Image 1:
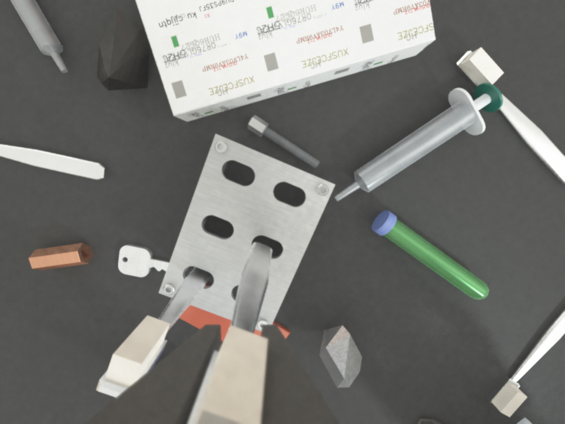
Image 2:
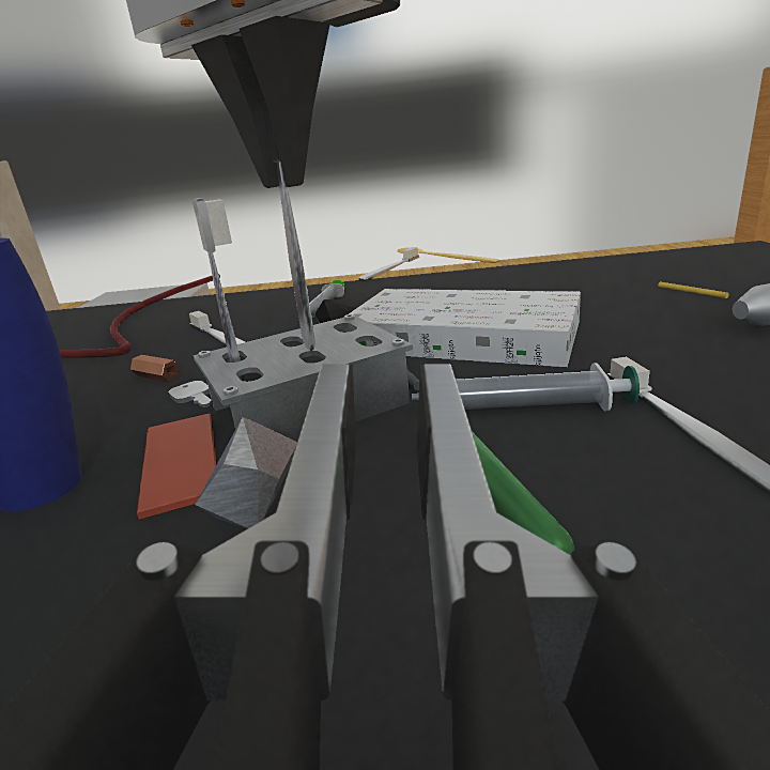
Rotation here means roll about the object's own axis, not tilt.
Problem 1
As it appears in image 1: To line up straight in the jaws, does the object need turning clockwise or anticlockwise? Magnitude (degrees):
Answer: 23° anticlockwise
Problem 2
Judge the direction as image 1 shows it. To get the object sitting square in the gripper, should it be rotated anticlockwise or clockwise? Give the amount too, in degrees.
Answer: 23° anticlockwise
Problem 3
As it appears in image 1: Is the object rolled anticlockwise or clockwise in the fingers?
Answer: Clockwise
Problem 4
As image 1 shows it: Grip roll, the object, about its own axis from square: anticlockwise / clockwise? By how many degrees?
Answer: 23° clockwise
